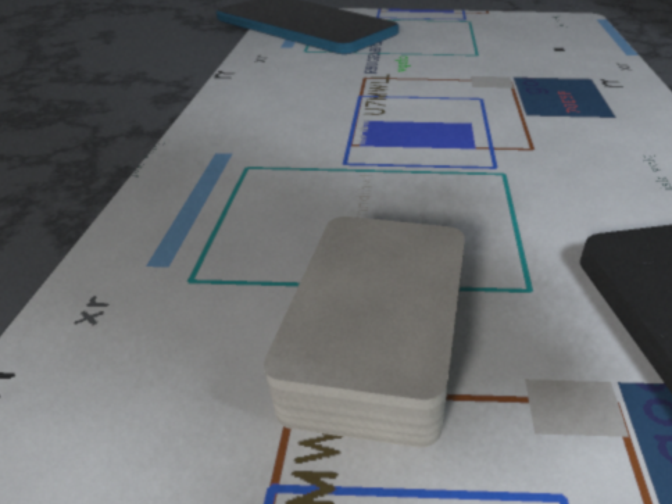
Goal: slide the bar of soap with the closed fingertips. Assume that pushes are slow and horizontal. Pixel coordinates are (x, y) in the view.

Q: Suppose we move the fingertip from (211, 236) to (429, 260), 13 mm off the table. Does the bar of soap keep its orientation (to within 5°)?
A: No.

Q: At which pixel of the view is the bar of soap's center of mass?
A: (378, 316)

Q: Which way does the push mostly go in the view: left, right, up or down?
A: right
